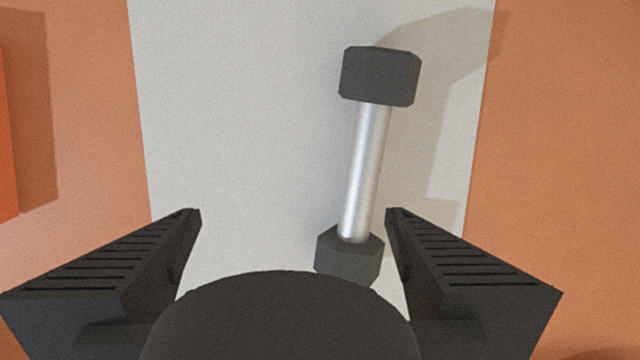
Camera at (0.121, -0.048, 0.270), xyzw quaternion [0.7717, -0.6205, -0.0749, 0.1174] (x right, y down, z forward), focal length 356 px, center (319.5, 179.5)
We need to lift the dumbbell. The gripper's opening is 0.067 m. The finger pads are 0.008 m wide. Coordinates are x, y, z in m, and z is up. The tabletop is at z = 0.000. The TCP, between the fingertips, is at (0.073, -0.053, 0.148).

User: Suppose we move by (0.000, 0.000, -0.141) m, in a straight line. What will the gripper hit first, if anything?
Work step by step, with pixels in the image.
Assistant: Path of the gripper's tip: (293, 215) to (301, 145)
Height above the table: 0.148 m to 0.007 m
After 0.114 m, a finger hits the dumbbell at (358, 157).
Answer: The dumbbell

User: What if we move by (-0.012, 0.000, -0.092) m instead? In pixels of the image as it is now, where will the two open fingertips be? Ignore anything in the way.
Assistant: (242, 178) and (349, 178)

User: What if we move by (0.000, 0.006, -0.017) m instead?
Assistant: (197, 197) and (361, 197)
